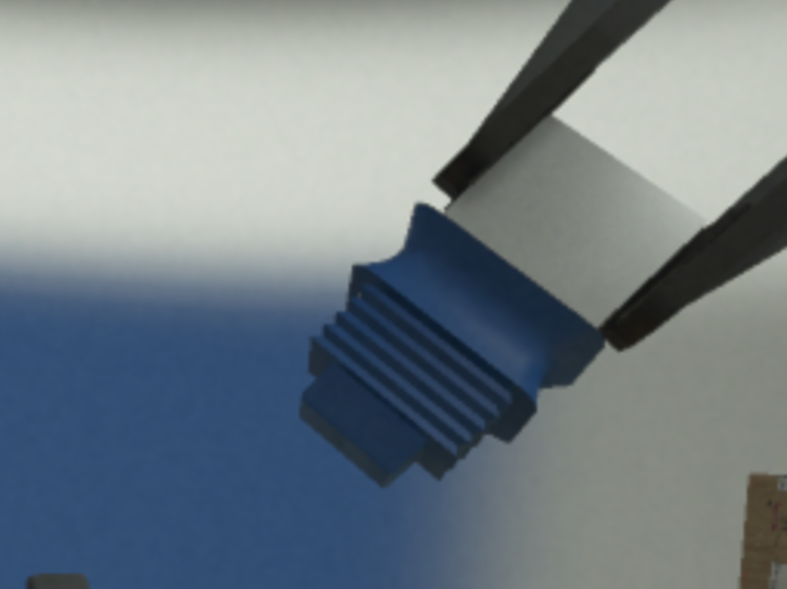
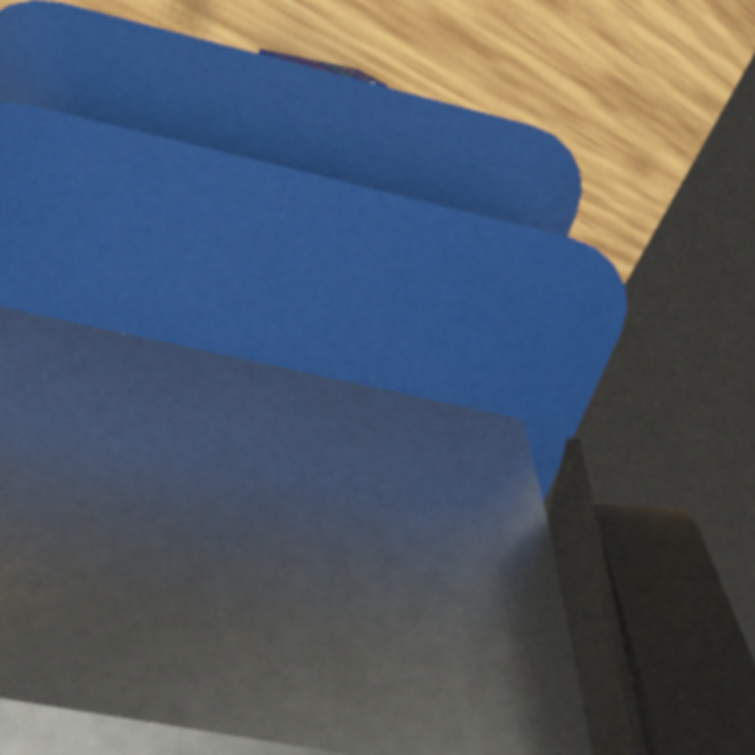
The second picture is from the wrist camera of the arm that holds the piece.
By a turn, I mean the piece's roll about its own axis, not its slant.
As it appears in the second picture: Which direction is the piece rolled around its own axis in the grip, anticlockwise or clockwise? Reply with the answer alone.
Clockwise
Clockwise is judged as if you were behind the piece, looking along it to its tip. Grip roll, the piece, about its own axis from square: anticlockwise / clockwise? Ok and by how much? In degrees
10° clockwise
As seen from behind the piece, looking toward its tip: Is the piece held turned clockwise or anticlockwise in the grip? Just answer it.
Clockwise
